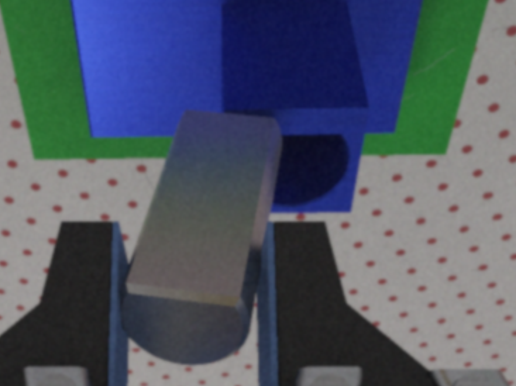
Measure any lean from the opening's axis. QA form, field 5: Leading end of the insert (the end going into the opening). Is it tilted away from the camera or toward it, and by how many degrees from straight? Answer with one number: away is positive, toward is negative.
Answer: 7.6°
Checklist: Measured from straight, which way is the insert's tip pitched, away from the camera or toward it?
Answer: The tip is pitched 7.6° away from the camera.
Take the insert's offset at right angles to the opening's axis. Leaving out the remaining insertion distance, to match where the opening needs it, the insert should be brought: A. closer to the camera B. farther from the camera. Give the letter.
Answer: B
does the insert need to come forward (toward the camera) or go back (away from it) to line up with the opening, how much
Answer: back, 8.5 mm
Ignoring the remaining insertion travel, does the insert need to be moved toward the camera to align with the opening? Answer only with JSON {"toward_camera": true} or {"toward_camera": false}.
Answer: {"toward_camera": false}
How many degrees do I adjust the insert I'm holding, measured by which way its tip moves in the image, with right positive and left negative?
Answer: -8.6°
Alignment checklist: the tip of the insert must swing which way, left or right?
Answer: left
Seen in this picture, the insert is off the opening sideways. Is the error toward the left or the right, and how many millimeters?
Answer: Toward the left, 9.3 mm
